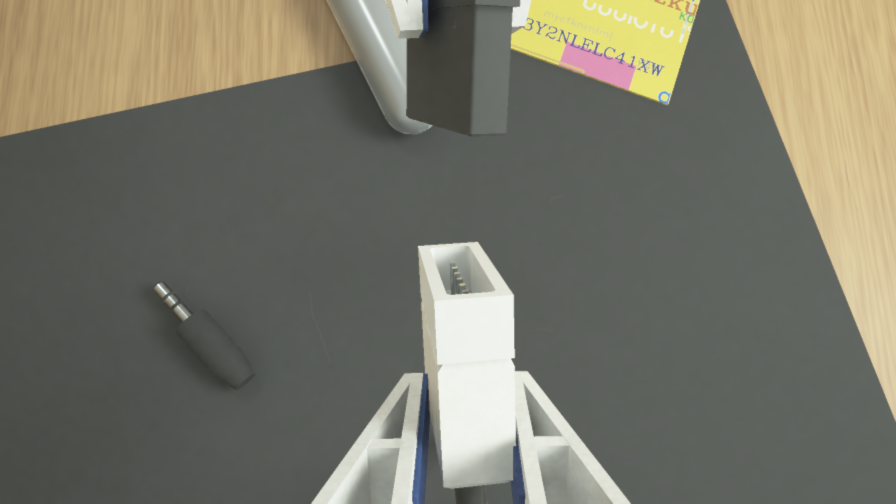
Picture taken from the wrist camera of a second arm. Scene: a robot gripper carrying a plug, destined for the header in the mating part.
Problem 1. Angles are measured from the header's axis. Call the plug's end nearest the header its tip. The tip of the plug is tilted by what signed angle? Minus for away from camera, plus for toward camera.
-3°
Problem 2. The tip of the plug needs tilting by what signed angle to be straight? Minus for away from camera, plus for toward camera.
+3°
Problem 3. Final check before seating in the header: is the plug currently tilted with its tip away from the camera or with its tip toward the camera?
It is tilted with its tip 3° away from the camera.
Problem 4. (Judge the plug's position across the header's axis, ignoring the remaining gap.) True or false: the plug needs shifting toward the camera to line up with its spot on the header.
True
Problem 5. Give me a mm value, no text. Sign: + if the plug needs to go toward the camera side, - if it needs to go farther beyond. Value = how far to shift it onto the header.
6.7
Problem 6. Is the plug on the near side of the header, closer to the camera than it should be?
No
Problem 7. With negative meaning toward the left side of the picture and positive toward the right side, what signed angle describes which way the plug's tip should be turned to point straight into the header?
+4°
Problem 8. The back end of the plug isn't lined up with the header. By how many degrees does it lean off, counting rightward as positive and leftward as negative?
+4°
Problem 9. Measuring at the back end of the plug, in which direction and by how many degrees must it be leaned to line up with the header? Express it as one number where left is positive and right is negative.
+4°
